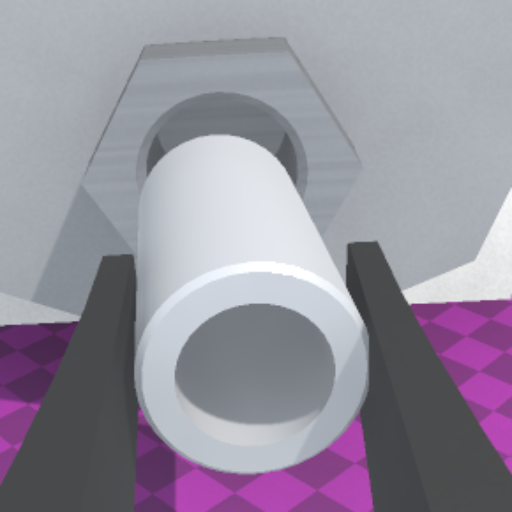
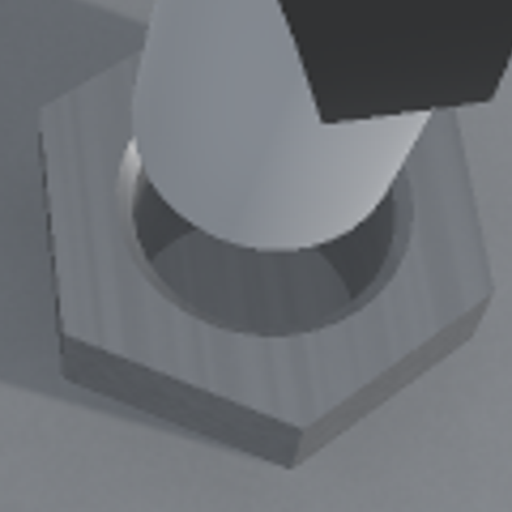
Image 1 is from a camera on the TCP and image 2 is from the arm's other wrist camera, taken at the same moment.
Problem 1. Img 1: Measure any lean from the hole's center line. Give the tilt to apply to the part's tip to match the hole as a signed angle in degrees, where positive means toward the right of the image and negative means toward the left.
+4°
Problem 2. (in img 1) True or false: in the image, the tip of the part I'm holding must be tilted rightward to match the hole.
True
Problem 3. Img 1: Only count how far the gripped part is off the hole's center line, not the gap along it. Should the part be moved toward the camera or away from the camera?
toward the camera
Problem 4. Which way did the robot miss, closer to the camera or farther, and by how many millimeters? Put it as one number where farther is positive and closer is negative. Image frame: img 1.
+1.0 mm
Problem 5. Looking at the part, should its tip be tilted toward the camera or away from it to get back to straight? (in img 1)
toward
